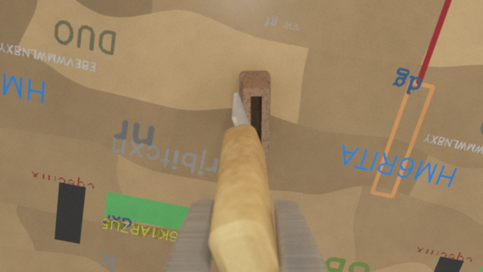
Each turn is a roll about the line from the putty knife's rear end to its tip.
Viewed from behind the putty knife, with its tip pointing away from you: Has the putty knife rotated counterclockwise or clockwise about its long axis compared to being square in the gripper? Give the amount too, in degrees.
19.0° counterclockwise
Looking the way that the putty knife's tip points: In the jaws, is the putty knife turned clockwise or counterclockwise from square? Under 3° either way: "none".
Counterclockwise
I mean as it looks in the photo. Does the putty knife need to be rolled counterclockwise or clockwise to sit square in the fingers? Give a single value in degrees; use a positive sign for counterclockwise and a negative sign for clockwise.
-19.0
